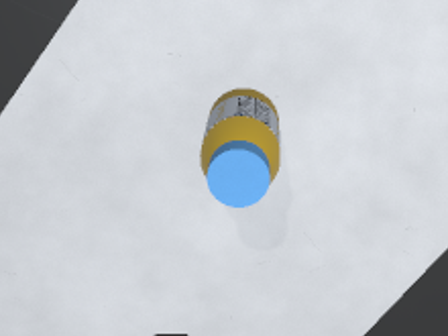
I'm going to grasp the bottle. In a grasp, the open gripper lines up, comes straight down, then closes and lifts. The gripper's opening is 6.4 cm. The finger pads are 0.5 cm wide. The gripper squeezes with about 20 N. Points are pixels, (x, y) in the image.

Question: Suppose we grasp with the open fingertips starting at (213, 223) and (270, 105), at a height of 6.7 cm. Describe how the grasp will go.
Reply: It's held firmly, and lifts cleanly.
